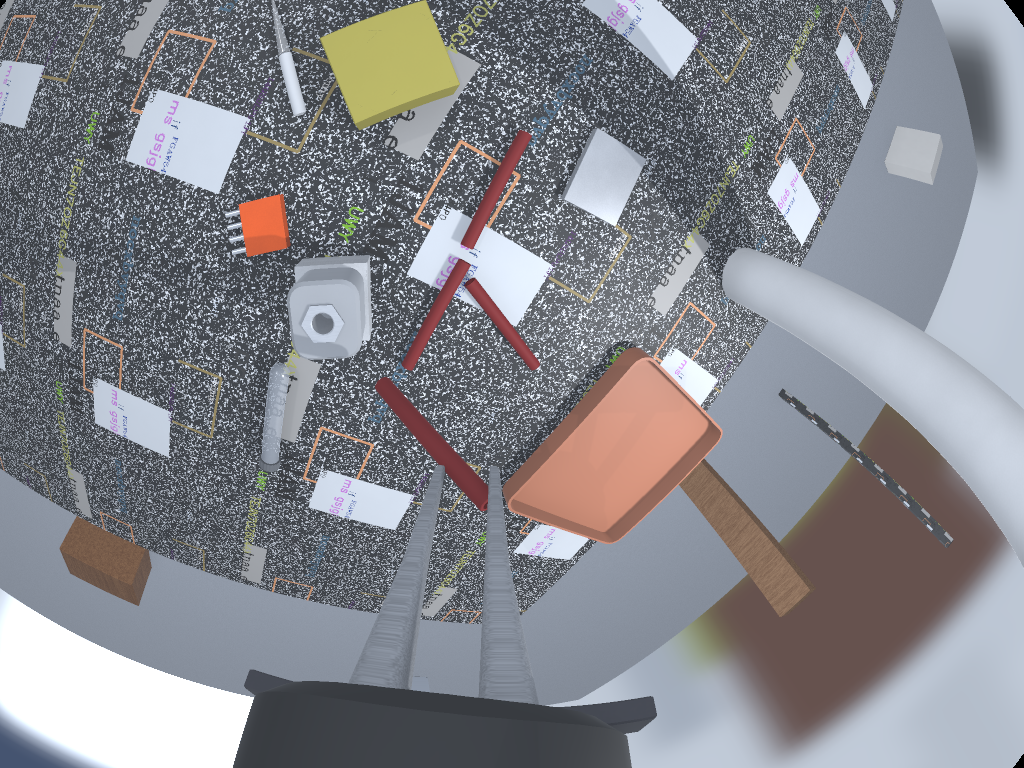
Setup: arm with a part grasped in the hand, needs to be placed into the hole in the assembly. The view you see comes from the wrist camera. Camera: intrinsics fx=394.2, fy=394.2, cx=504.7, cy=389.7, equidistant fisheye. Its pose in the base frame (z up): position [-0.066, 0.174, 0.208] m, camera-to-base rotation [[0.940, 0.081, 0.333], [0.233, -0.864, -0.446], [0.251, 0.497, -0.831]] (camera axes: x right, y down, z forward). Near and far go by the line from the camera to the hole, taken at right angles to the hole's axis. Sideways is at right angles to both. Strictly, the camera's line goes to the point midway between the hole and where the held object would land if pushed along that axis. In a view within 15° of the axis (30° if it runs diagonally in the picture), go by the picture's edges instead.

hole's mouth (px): (322, 324)
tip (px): (382, 384)
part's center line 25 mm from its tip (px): (409, 415)
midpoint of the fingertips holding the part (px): (467, 468)
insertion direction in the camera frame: [-0.25, -0.50, 0.83]
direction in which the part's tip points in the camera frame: [-0.66, -0.56, 0.50]
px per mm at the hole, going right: 1.9
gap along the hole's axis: 20.8 mm
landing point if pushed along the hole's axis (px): (383, 365)
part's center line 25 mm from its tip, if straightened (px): (382, 412)
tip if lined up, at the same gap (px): (315, 340)
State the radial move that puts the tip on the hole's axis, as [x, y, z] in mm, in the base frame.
[-34.2, 20.2, 0.0]
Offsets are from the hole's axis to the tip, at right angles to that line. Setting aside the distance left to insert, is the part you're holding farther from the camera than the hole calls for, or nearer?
Farther
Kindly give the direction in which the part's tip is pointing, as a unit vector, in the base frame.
[-0.50, 0.11, -0.86]
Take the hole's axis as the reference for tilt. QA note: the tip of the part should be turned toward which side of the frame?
Right
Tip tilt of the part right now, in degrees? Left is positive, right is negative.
+31°
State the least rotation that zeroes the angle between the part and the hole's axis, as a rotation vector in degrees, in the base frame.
[-7, -30, 0]
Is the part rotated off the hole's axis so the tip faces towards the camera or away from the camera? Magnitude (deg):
3 degrees towards
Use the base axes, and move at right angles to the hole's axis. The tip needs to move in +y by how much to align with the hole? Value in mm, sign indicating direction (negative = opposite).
20.2
